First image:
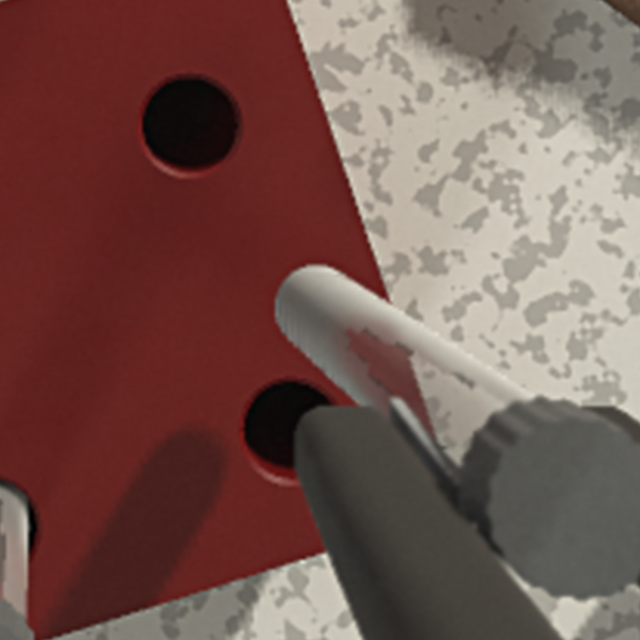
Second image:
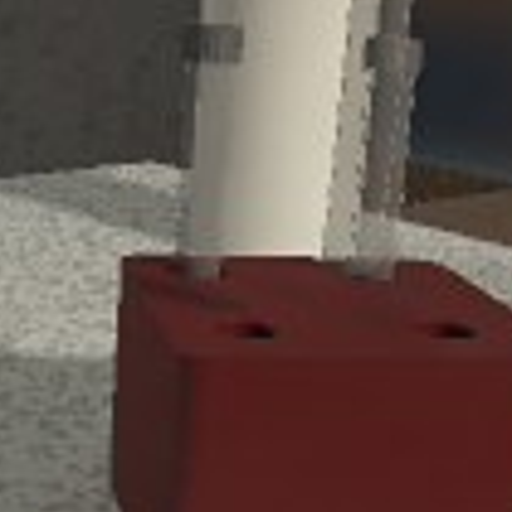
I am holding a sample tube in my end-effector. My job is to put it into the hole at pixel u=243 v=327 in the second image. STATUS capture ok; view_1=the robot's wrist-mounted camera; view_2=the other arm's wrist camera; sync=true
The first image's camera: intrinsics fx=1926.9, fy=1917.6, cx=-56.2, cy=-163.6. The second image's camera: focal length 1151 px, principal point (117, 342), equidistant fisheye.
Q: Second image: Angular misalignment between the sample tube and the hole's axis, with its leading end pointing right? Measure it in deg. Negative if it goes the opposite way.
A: -1
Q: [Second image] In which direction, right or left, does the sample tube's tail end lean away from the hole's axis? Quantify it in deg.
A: Right, 1°
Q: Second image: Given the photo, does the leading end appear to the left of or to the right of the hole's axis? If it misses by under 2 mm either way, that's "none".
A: Right
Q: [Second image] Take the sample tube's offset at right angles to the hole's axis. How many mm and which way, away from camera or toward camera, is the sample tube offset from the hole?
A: 0.8 mm toward the camera.
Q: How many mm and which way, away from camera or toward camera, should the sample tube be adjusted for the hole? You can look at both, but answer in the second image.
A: 0.8 mm away from the camera.
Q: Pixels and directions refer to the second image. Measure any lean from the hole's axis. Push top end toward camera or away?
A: away
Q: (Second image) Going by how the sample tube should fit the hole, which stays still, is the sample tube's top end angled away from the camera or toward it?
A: The top end is angled 3 degrees toward the camera.
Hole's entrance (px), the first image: (292, 431)
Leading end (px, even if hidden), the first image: (315, 307)
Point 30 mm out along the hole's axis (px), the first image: (337, 512)
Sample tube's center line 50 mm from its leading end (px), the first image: (450, 410)
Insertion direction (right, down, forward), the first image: [0.05, 0.07, 1.00]
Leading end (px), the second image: (348, 266)
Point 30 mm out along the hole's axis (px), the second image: (260, 128)
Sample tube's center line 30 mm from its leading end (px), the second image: (374, 63)
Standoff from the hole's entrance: 11.1 mm
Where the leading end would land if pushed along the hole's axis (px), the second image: (340, 339)
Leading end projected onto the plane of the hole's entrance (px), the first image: (300, 288)
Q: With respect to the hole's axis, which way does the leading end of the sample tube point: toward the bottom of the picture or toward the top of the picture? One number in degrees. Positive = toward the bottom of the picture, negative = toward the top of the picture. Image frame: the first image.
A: +1
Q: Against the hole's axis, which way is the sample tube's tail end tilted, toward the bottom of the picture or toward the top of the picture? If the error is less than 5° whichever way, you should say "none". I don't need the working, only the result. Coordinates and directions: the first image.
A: none
